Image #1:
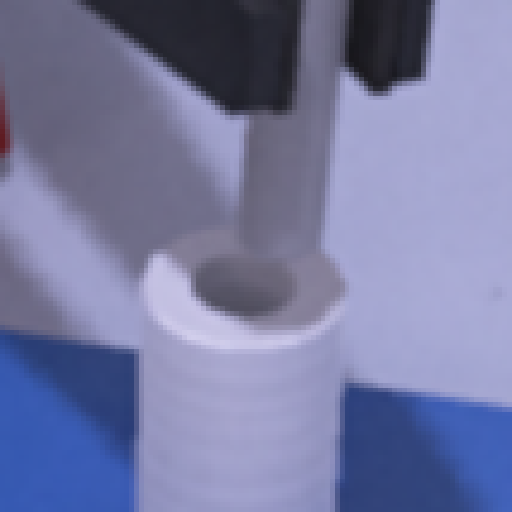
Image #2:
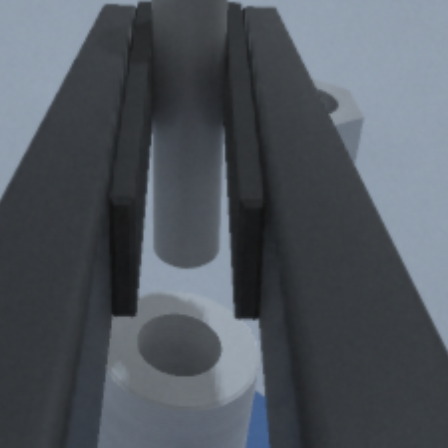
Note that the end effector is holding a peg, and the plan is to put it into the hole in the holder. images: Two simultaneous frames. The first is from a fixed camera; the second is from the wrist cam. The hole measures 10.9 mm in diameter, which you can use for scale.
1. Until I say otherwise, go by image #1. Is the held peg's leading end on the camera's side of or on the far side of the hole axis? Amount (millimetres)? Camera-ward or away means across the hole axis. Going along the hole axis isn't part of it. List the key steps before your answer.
Image #1: leading end at (278, 243), hole at (244, 284)
Image #2: leading end at (186, 250), hole at (179, 343)
Let g be the gap along the axis, d the offset away from image #1's camera, and s the offset to the right in image #1
s ≈ 3.2 mm
In image #1 it looks 4.2 mm out along the axis: 0.8 g + 0.6 d = 4.2
In image #2 it looks 11.2 mm out along the axis: 0.75 g - 0.61 d + 0.27 s = 11.2
Solving: g = 9.3 mm, d = -5.5 mm
So: 5.5 mm to the camera's side
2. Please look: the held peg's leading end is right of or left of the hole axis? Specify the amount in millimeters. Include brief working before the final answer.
Leading end at (278, 243), hole at (244, 284)
Gap along the axis ≈ 9.4 mm
Pushed straight in, it lands at (274, 319)
Its miss has a component of 32.2 px right
Scale that way ≈ 10.0 px/mm
Offset = 32.2 / 10.0 = 3.2 mm
So: 3.2 mm right
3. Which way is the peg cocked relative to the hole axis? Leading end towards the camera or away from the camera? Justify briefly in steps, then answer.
If it were straight, the peg would be seen about 53° from end-on
It's seen about 60° from end-on
Its back end leans 60 - 53 = 7° away from the camera, so its leading end points towards the camera
So: towards
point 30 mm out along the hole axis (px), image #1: (254, 36)
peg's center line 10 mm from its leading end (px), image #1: (287, 154)
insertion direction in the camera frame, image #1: [0.01, 0.73, 0.68]
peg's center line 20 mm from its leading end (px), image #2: (188, 118)
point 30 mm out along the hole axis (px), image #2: (206, 135)
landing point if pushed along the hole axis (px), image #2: (178, 309)
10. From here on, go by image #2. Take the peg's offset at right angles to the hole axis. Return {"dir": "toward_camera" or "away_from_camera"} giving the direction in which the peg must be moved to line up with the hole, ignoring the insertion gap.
{"dir": "toward_camera"}
